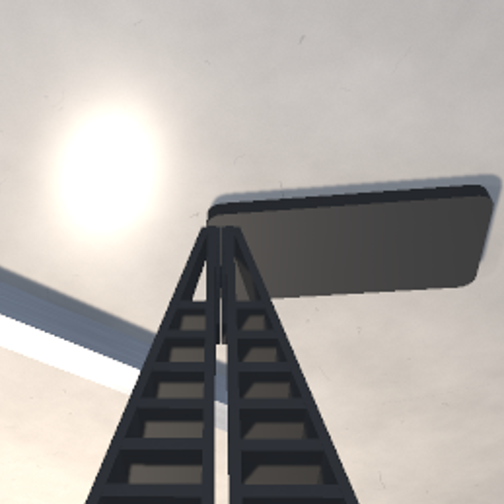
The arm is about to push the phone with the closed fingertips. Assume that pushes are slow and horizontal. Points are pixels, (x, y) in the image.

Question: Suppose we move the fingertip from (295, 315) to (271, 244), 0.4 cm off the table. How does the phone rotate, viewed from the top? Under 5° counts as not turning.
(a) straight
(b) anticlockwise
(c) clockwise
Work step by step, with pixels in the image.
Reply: In the image, it goes mostly up.
The center of mass is at (344, 247).
The push's line passes left of the center of mass.
Pushing up, left of the center of mass, turns it clockwise.
Answer: c
